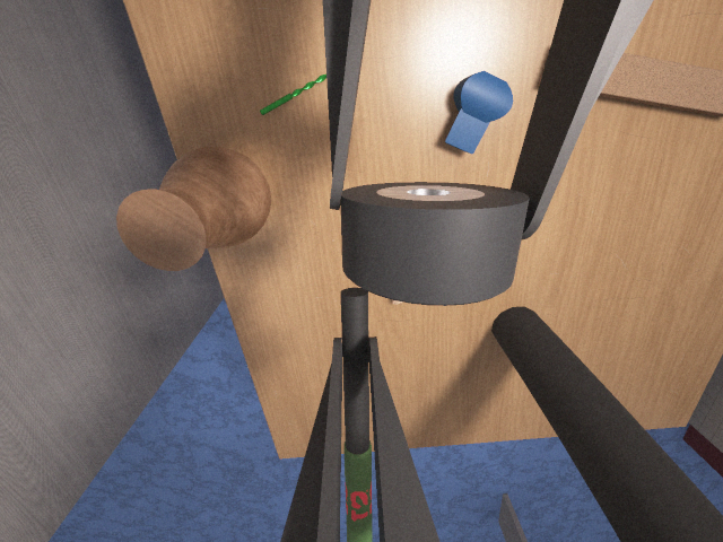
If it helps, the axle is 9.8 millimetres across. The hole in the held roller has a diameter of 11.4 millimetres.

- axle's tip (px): (354, 291)
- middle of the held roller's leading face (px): (422, 267)
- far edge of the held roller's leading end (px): (415, 242)
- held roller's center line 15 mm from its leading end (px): (426, 216)
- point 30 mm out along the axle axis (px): (352, 206)
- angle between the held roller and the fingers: 10°
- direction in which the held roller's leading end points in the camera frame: [0.01, 0.93, 0.35]
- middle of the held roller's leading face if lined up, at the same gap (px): (353, 256)
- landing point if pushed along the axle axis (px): (421, 308)
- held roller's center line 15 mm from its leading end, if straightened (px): (424, 215)
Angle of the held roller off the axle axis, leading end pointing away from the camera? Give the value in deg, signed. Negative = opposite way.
7
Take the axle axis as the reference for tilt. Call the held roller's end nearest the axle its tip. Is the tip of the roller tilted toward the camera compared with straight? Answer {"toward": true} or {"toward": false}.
{"toward": false}
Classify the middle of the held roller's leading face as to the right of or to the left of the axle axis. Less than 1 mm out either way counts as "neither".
right
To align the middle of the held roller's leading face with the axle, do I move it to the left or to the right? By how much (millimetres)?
21.8 mm left
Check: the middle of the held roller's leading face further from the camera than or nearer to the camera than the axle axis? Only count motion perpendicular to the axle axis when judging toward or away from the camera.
nearer
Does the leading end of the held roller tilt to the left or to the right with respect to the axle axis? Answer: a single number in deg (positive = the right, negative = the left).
-1
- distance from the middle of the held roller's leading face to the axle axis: 25.8 mm
